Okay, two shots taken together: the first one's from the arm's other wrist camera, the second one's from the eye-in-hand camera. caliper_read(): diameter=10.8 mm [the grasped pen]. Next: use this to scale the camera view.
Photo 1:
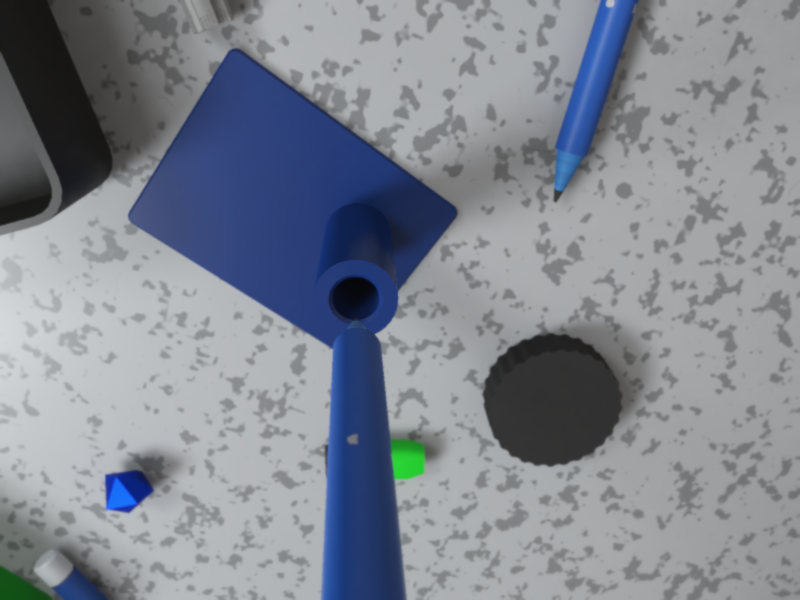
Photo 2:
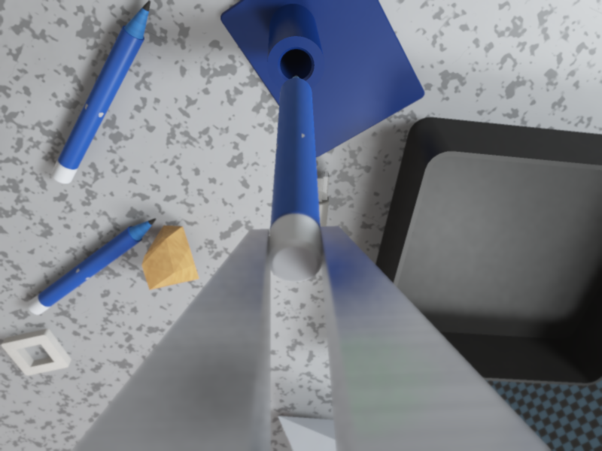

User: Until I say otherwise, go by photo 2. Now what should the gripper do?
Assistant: It's lined up and straight, so guide it straight in.
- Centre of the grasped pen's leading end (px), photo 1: (356, 319)
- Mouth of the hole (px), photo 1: (355, 300)
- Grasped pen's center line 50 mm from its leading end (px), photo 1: (359, 429)
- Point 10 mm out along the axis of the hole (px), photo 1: (355, 315)
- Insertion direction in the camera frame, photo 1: [-0.05, -0.38, 0.92]
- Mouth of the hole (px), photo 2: (295, 65)
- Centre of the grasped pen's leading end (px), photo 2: (296, 76)
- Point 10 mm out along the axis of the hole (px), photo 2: (296, 74)
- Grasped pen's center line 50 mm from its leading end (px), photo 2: (295, 135)
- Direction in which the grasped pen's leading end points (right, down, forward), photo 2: [-0.01, -0.57, 0.82]
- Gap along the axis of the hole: 12.9 mm
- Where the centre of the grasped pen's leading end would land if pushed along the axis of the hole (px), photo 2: (295, 65)
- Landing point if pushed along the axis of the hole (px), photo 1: (356, 299)
